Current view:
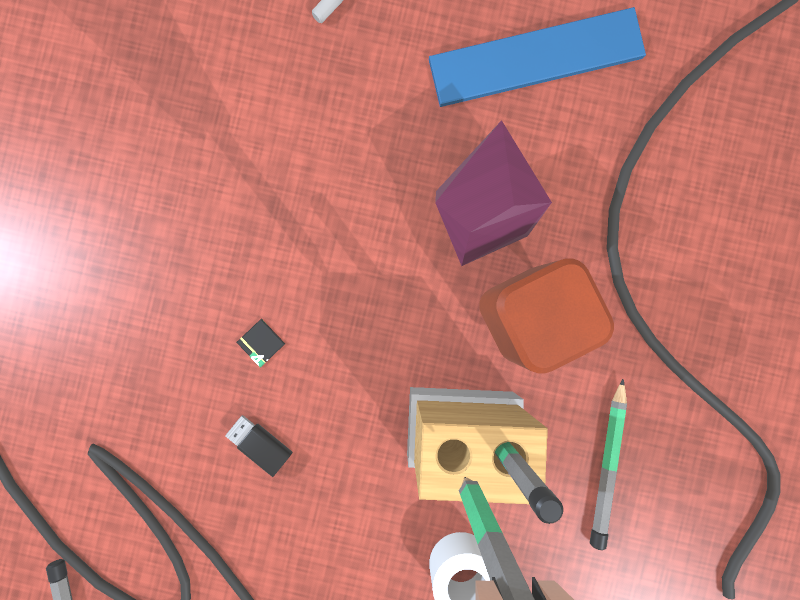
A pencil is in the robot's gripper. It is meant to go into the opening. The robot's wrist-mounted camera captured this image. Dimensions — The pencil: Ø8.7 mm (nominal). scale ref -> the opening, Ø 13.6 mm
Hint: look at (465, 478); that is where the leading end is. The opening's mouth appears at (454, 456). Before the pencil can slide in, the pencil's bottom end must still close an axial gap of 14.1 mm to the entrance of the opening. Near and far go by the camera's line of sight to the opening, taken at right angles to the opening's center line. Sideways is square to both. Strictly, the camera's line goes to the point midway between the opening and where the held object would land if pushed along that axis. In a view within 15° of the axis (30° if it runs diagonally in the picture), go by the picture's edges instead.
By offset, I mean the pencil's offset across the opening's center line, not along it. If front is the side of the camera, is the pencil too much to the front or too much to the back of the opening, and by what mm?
Too much to the back, 4.4 mm.

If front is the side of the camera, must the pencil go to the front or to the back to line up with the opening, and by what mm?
To the front, 4.4 mm.

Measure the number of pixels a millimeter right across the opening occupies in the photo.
2.4

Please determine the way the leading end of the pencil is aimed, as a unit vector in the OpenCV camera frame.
[0.00, 0.00, 1.00]

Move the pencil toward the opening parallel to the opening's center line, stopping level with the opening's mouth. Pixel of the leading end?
(459, 465)

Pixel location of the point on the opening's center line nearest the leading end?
(458, 468)

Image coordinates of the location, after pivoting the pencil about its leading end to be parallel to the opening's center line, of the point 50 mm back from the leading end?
(493, 546)
